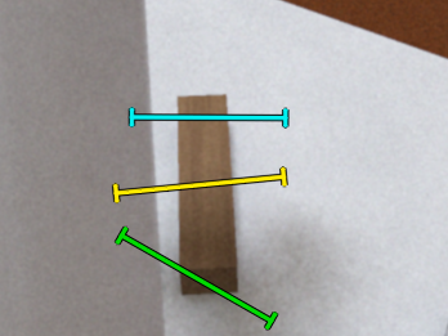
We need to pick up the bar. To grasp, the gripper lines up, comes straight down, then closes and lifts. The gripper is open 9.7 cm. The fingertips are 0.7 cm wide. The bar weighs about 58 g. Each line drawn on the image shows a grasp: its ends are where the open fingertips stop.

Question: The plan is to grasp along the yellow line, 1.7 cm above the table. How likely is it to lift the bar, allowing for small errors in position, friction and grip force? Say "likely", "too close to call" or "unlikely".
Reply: likely
